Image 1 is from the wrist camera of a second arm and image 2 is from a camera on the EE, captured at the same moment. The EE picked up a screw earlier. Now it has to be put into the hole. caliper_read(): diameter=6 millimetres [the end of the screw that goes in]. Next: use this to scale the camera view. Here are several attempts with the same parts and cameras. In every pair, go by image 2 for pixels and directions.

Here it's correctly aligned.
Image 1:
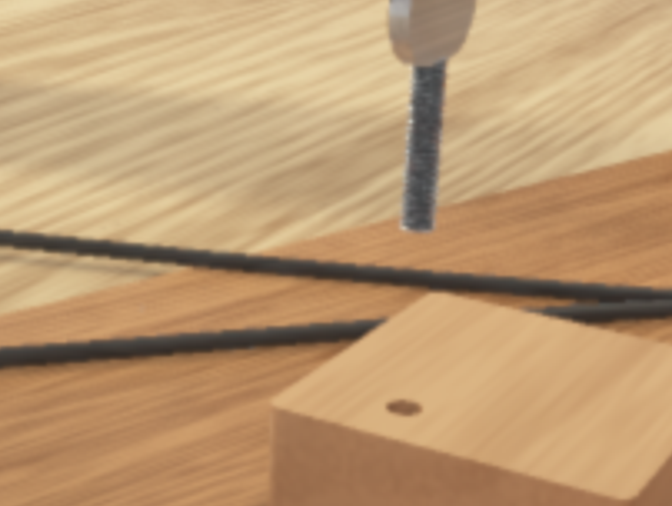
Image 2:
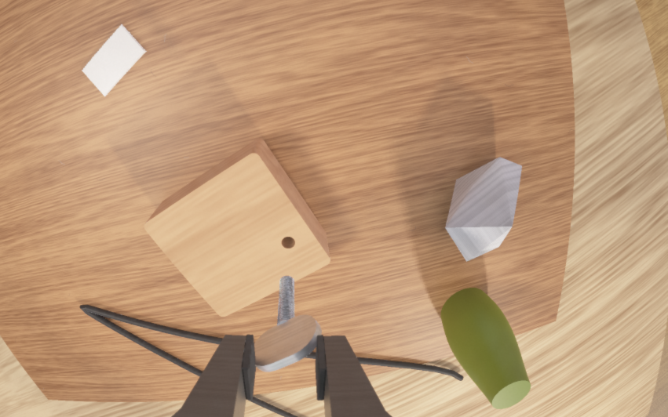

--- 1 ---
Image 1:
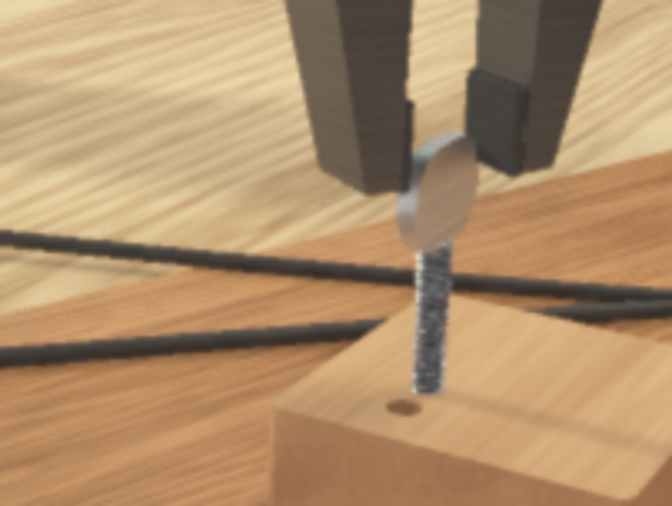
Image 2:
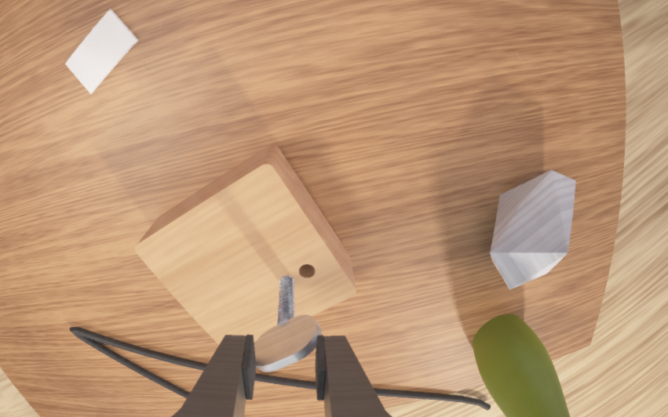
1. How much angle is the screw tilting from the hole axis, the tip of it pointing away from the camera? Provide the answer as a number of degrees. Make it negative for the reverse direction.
0

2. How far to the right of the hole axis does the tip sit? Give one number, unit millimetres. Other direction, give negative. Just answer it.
-7.7

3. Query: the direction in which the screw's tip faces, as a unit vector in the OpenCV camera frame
[0.00, -0.38, 0.93]

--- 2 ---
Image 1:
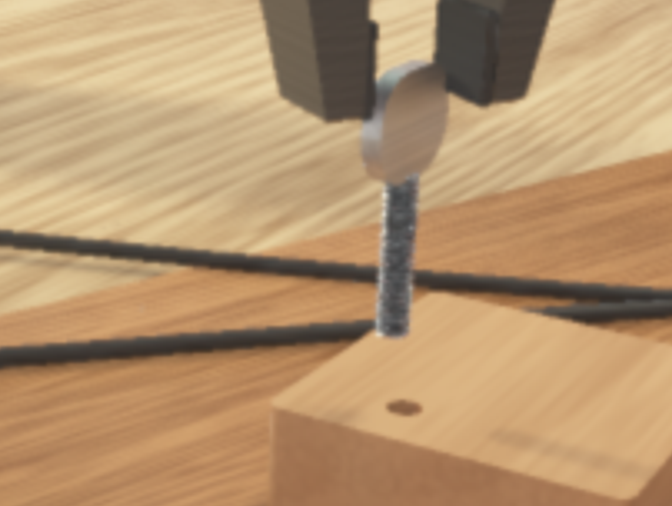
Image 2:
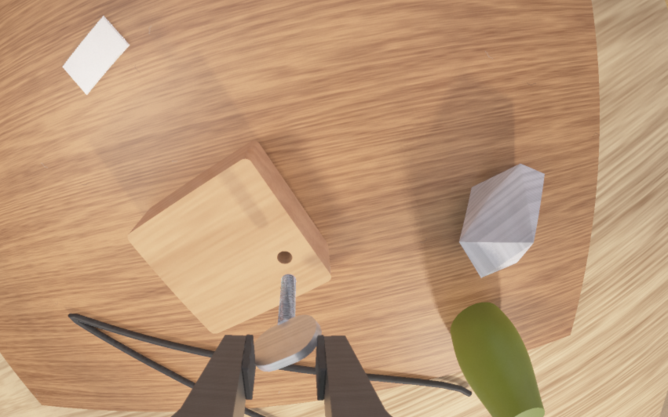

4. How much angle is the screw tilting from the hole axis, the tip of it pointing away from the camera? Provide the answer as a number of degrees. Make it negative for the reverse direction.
0

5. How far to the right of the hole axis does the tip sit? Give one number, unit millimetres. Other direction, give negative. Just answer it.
2.3

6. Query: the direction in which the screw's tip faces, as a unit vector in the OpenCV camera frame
[0.02, -0.40, 0.92]

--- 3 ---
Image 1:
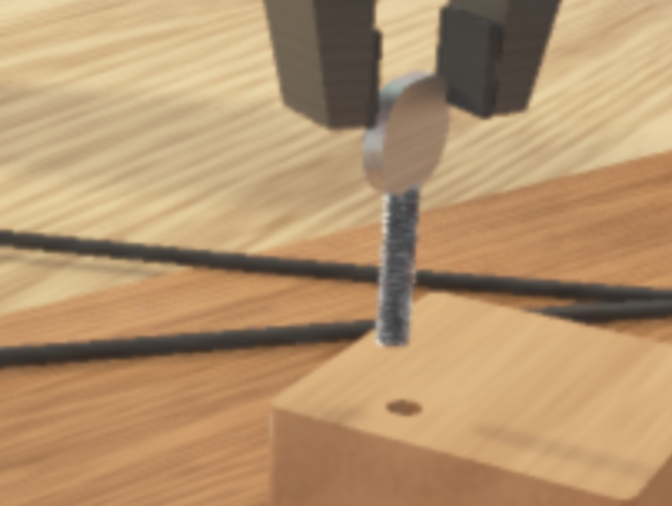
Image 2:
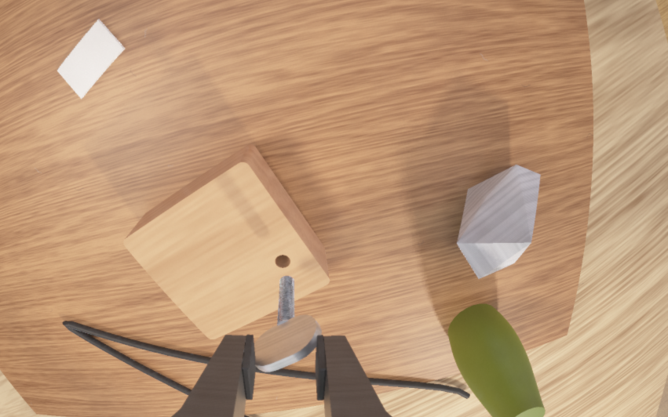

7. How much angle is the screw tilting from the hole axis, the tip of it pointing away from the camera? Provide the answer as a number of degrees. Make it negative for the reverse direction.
0

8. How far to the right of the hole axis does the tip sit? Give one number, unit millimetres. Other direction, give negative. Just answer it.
2.1

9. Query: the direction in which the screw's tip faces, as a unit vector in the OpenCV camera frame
[0.00, -0.38, 0.93]

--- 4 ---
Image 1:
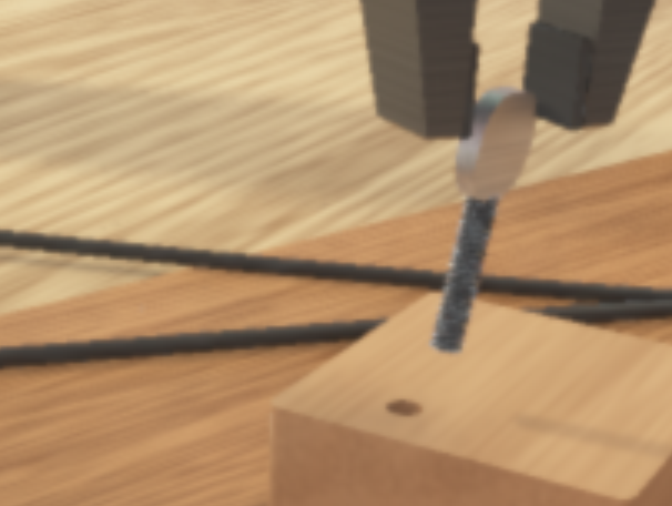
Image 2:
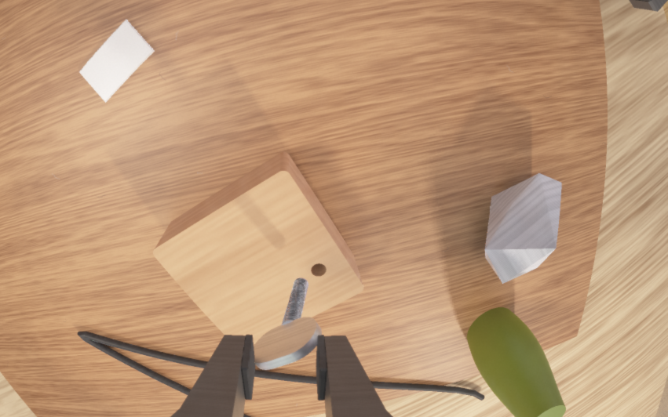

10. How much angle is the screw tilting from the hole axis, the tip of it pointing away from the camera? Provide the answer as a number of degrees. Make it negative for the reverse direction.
2

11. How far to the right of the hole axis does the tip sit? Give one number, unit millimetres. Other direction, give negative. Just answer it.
-7.6

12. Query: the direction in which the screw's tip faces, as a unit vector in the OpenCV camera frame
[0.16, -0.35, 0.92]
